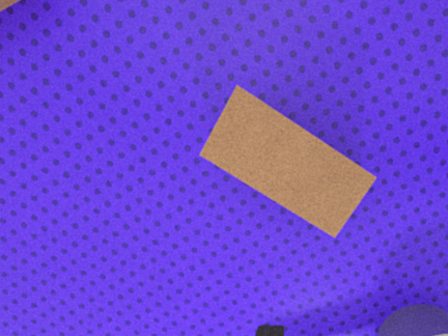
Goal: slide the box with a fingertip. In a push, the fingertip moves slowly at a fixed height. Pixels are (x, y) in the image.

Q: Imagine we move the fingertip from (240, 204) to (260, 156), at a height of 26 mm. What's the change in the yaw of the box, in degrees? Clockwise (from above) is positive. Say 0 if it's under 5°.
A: 21
